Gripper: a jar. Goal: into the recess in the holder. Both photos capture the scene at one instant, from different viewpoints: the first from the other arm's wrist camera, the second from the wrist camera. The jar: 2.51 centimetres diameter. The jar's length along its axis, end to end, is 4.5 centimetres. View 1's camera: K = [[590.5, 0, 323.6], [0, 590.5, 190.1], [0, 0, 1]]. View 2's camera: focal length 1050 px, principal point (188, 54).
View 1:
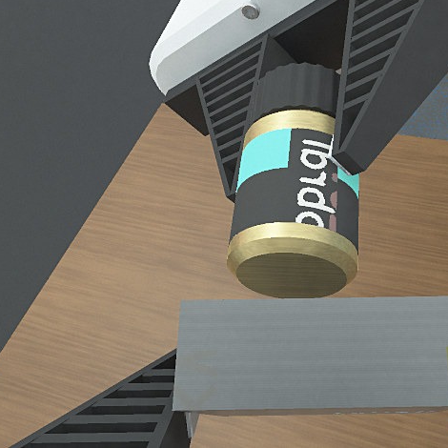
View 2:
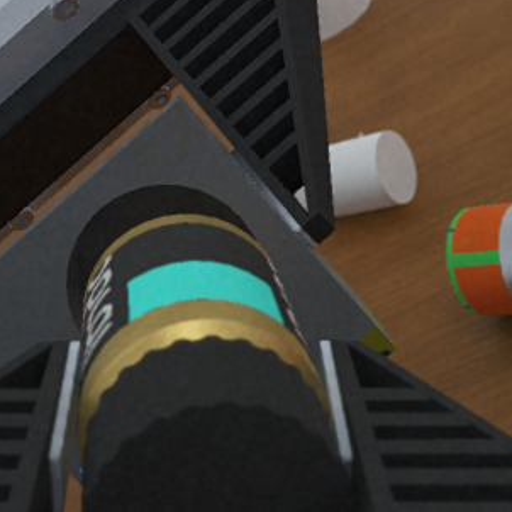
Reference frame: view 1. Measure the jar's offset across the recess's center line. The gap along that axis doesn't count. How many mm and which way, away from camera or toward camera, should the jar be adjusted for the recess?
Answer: 2.0 mm toward the camera.
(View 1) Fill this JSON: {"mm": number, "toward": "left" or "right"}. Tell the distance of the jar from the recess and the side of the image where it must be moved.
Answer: {"mm": 1.4, "toward": "right"}
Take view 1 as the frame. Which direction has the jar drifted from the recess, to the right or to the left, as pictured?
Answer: It has drifted to the left.
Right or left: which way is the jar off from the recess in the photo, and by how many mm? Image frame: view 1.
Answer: Left, 1.4 mm
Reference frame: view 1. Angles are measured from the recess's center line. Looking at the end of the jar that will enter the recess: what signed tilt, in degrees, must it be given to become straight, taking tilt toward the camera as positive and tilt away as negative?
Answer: -11°
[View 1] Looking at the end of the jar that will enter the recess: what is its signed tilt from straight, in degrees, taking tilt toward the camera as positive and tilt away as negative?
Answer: 11°
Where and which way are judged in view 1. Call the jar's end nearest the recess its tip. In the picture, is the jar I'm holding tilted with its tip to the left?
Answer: Yes
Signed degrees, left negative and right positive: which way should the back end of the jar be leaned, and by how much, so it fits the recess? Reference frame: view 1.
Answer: -4°
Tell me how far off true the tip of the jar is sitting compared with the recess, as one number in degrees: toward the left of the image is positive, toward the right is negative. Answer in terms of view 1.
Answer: 4°
